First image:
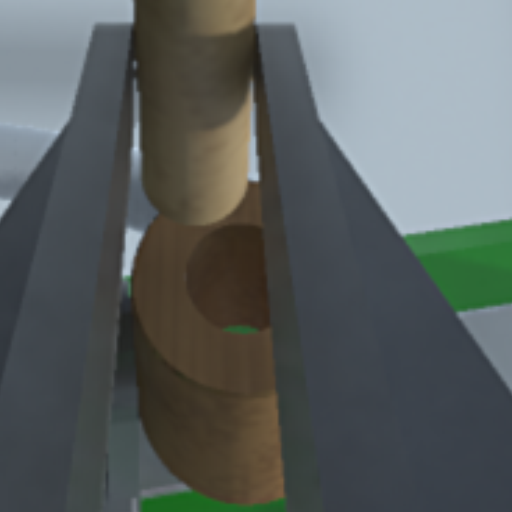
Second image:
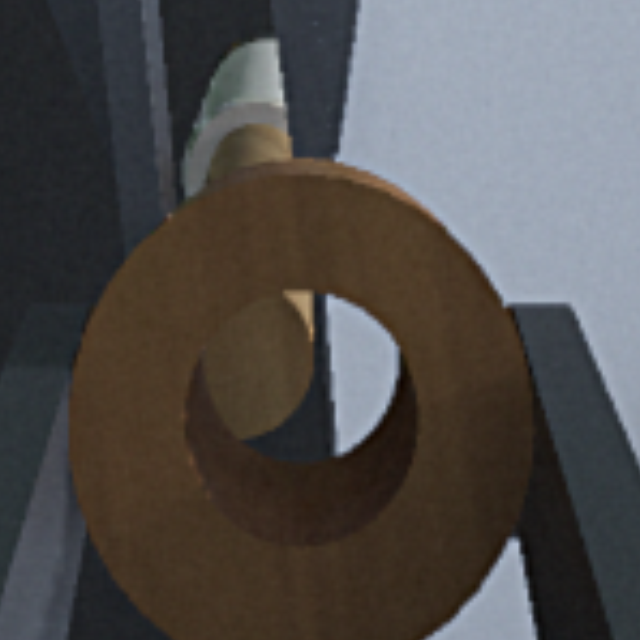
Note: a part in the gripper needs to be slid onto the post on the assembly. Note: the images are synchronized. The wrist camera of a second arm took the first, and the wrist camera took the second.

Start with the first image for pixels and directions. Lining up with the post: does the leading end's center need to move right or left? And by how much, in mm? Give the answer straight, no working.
Left, 4.5 mm
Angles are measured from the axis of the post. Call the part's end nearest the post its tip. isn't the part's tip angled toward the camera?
no
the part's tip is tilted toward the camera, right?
no
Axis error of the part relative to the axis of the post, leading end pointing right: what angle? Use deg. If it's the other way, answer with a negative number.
-1
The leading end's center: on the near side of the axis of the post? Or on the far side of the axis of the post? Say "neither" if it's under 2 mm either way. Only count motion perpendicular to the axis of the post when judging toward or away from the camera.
Near side
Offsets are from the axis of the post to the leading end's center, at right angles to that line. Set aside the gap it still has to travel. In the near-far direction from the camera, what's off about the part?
It's too near the camera.
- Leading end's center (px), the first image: [241, 275]
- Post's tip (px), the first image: [194, 171]
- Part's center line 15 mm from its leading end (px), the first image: [241, 378]
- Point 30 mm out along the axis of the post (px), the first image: [194, 342]
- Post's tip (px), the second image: [235, 357]
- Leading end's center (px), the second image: [301, 357]
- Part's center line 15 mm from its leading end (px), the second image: [301, 415]
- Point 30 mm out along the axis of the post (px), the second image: [209, 582]
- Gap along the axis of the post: 11.5 mm
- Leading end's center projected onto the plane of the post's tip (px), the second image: [299, 298]
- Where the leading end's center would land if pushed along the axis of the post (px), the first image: [245, 203]
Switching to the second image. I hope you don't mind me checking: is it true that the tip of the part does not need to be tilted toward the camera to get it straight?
No
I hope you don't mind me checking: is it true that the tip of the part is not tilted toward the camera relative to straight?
Yes
